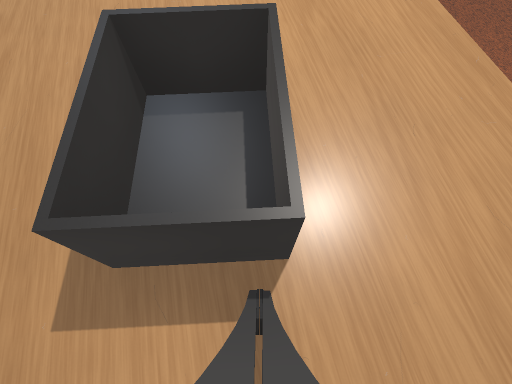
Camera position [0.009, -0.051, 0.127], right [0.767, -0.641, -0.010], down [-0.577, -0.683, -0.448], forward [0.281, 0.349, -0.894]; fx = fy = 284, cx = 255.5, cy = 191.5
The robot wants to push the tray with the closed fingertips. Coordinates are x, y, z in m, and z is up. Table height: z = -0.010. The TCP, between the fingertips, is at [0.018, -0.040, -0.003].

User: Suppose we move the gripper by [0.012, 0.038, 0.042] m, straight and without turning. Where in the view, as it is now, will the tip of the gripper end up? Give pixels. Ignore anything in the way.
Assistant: [217, 172]

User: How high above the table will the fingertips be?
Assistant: 0.050 m

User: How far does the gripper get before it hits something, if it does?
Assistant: About 0.022 m
